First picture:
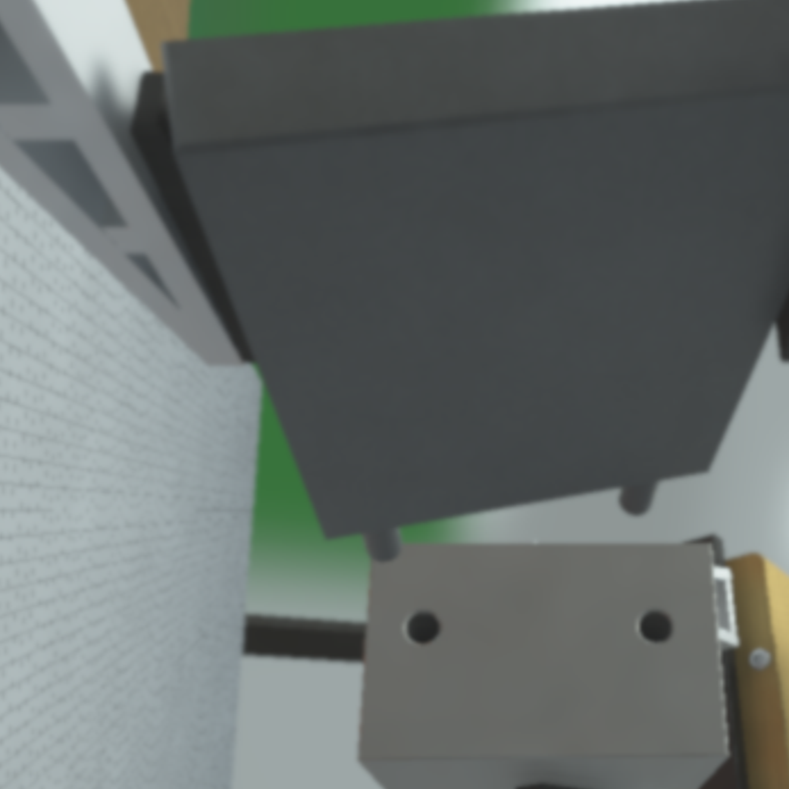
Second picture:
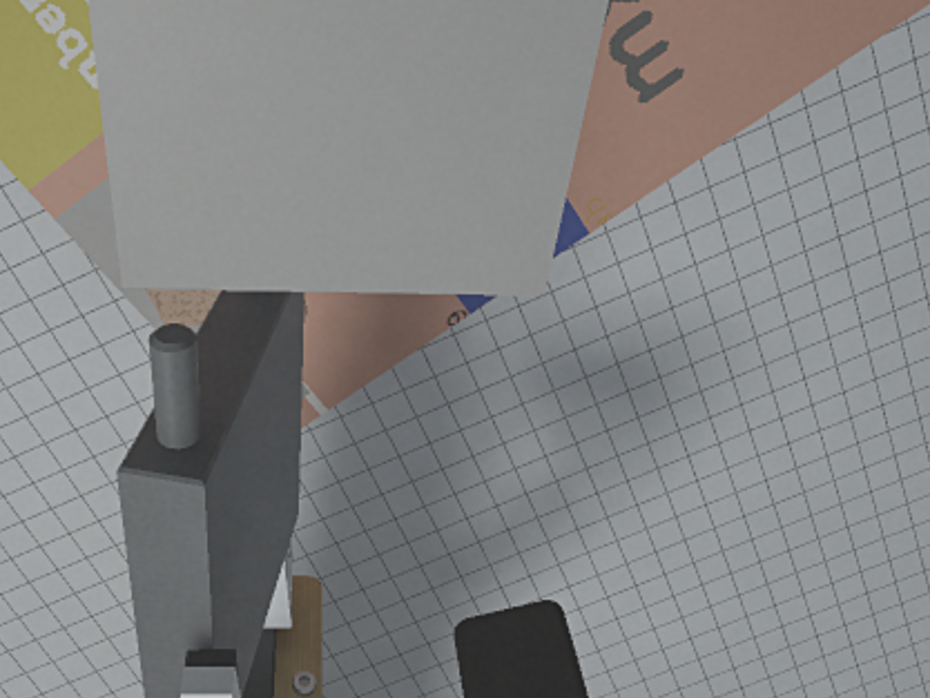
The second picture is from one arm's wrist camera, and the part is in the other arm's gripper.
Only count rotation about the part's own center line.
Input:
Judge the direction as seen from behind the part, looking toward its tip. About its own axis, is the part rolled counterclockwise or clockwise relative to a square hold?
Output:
Counterclockwise
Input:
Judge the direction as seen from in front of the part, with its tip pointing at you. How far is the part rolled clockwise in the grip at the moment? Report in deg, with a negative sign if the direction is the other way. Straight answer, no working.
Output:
12
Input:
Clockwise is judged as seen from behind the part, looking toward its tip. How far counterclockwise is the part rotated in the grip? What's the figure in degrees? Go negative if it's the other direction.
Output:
12
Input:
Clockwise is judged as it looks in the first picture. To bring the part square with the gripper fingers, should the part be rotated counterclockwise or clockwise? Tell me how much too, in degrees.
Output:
12 degrees clockwise
